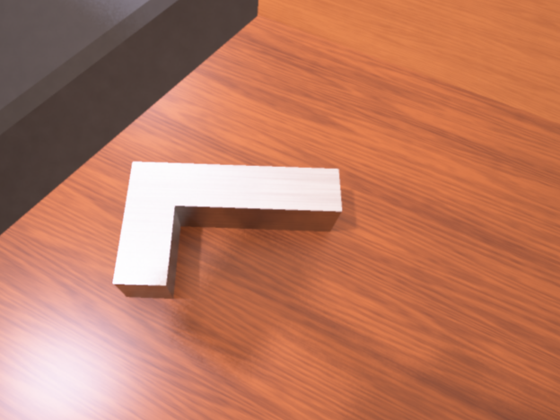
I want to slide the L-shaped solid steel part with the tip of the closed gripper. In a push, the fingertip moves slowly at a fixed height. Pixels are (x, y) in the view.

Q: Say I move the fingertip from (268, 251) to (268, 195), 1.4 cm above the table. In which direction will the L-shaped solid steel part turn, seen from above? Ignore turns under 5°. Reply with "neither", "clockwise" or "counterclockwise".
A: counterclockwise
